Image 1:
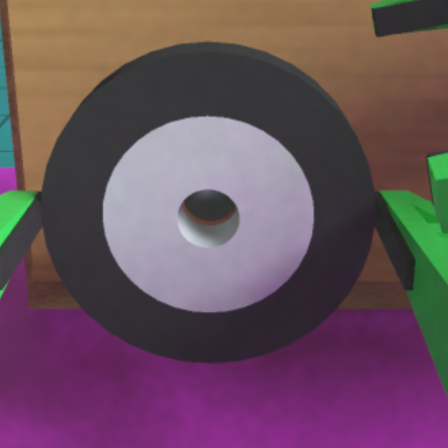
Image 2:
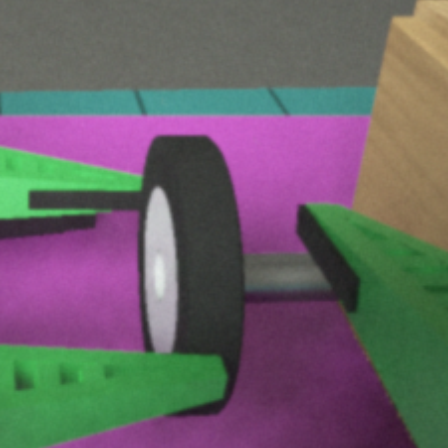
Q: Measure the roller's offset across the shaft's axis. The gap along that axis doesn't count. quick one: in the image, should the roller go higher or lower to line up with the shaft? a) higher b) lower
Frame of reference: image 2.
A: b

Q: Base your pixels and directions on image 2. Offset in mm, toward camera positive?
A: 0.9 mm

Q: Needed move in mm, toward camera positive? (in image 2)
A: -0.9 mm

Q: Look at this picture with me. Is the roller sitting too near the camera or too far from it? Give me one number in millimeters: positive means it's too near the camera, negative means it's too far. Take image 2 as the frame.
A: +0.9 mm
